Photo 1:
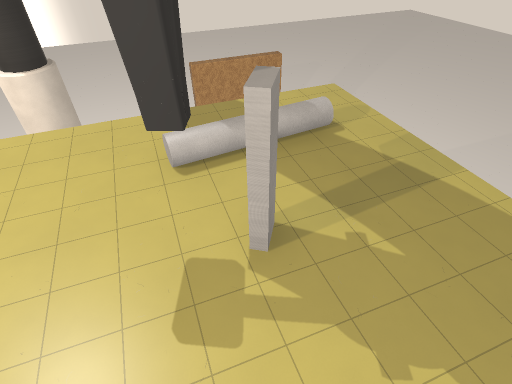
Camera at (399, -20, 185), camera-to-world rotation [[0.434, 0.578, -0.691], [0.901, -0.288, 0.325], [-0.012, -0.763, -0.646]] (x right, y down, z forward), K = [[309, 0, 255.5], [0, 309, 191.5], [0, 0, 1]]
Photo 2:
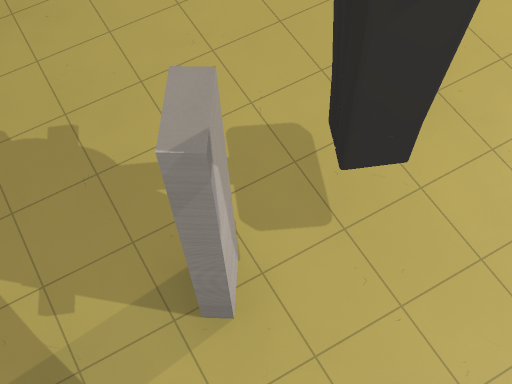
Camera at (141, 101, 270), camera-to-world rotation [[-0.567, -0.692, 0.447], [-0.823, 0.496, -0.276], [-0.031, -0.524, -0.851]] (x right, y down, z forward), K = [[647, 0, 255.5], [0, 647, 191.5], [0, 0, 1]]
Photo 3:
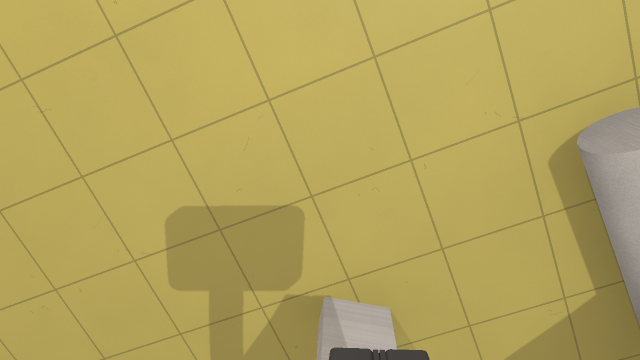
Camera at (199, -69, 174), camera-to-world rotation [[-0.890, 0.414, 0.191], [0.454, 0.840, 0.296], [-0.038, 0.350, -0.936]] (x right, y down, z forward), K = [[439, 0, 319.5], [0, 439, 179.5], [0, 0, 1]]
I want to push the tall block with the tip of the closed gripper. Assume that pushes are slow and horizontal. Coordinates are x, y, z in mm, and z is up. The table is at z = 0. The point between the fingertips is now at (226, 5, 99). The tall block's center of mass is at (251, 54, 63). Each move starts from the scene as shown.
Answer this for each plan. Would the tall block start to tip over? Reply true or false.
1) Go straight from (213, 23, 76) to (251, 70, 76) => true
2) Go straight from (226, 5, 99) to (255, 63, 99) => true
